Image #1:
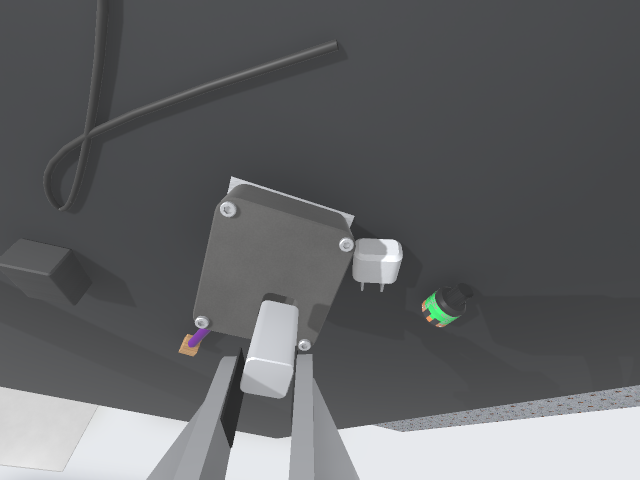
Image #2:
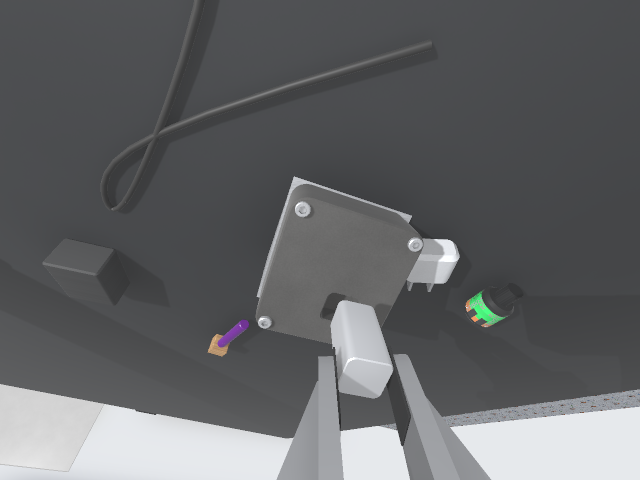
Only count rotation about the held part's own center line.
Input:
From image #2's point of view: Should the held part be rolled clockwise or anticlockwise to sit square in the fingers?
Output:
anticlockwise
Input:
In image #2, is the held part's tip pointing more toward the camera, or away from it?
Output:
away
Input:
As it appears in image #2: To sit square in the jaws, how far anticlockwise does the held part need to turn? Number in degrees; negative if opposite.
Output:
16.9
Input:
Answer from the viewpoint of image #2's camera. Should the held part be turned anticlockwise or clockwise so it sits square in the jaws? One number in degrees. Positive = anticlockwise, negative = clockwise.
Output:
16.9
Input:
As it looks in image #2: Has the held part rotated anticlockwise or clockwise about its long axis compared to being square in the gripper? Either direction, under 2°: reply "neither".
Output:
clockwise
